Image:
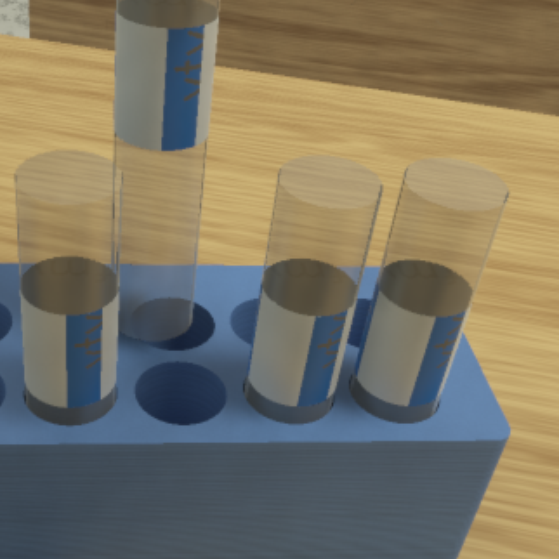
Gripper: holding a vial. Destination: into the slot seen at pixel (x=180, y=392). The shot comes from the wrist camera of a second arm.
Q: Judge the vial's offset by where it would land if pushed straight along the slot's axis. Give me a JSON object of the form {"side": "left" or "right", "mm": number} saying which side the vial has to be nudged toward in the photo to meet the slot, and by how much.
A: {"side": "right", "mm": 9.3}

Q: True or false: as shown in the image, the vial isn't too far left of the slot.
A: False

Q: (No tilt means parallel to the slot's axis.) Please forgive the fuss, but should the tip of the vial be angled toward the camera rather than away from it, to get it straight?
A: No

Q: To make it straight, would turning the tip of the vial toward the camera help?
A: No

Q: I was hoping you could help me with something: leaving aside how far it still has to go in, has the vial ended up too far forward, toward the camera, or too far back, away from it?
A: back

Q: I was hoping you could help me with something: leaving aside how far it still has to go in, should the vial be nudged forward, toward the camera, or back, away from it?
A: forward

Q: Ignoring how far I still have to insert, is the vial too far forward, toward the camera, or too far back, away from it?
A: It's too far back.
